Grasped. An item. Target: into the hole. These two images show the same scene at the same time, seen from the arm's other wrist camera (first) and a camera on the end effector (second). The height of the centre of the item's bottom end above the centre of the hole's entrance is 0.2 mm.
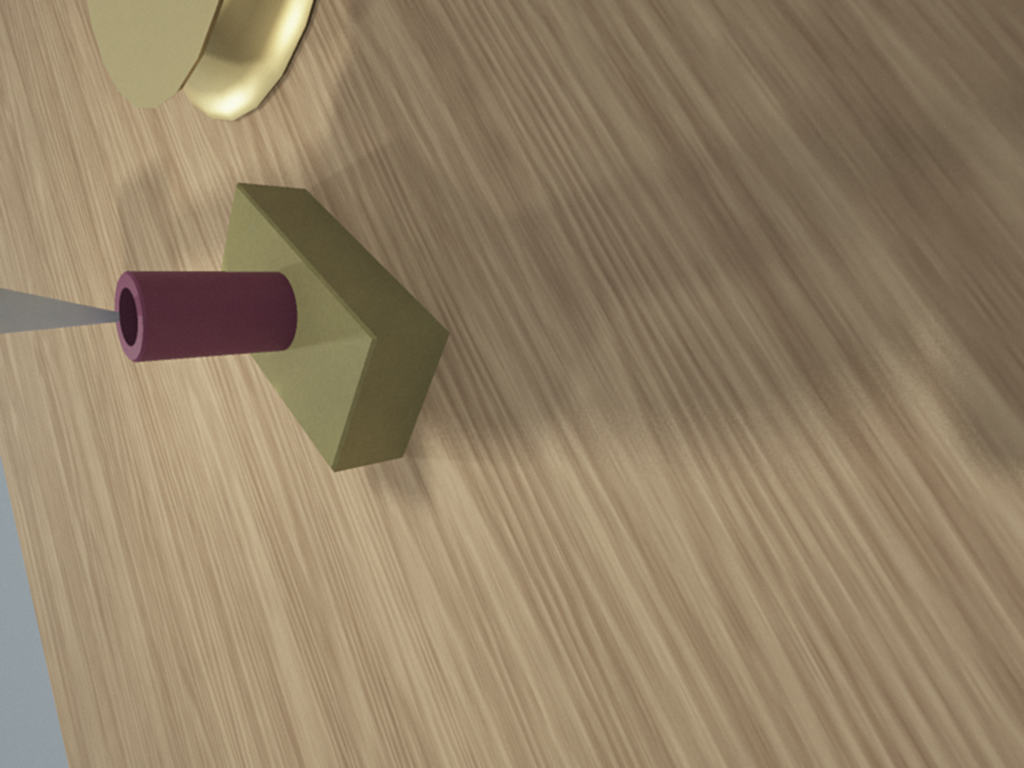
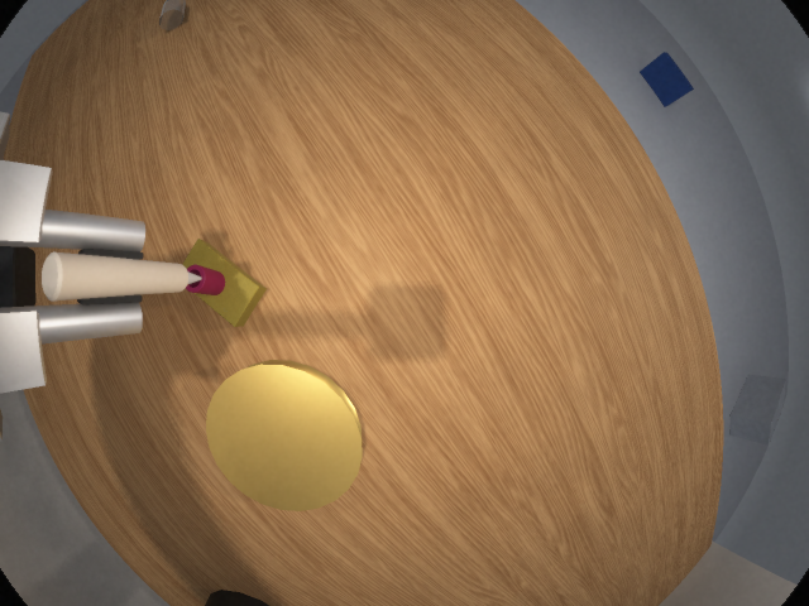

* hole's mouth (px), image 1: (128, 317)
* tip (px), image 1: (117, 317)
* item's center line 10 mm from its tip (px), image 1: (42, 313)
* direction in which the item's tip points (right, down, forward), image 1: [0.71, 0.00, 0.71]
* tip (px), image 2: (200, 278)
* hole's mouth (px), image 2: (193, 278)
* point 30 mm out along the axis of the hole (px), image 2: (158, 270)
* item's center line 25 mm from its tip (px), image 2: (171, 277)
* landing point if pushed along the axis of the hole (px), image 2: (200, 278)
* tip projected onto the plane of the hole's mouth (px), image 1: (119, 316)
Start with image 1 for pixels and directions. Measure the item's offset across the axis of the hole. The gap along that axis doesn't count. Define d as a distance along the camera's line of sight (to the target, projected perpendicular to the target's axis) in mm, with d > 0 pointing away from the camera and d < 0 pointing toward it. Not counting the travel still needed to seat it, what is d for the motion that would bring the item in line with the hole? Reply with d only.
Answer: -4.3
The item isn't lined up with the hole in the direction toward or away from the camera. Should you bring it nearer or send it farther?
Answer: Nearer
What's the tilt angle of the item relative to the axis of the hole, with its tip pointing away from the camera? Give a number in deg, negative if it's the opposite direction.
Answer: 0
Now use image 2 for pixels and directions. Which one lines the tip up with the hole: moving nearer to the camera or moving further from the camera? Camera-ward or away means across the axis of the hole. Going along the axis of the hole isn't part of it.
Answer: further
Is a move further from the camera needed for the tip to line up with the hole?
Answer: yes
